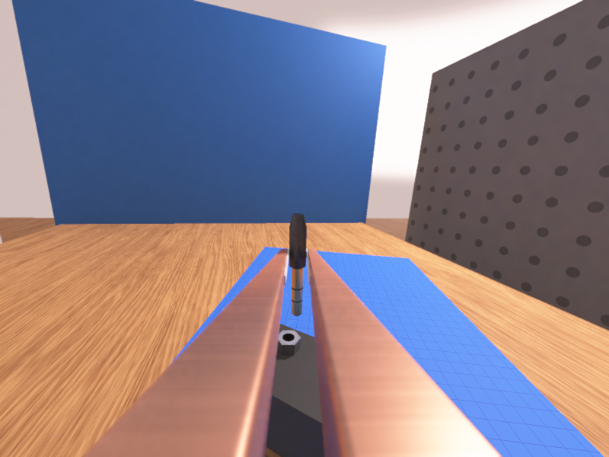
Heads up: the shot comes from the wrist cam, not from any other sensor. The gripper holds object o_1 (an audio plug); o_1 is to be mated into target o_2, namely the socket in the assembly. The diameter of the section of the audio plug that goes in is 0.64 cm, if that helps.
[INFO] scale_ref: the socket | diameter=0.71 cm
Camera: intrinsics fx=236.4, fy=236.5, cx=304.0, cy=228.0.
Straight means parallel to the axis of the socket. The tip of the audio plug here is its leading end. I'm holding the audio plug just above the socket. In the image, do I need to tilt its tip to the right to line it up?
No

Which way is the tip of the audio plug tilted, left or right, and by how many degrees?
Right, 2 degrees

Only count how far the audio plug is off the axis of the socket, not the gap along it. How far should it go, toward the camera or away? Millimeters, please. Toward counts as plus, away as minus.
+2.0 mm

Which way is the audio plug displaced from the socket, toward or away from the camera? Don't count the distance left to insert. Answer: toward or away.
away

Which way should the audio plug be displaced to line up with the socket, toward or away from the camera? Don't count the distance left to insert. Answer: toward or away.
toward

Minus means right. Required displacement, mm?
4.2 mm

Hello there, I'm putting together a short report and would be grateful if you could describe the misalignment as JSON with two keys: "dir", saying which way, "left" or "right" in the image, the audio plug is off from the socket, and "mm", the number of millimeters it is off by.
{"dir": "right", "mm": 4.2}

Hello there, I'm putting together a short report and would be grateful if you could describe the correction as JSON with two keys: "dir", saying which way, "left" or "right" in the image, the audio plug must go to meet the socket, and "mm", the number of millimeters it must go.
{"dir": "left", "mm": 4.2}
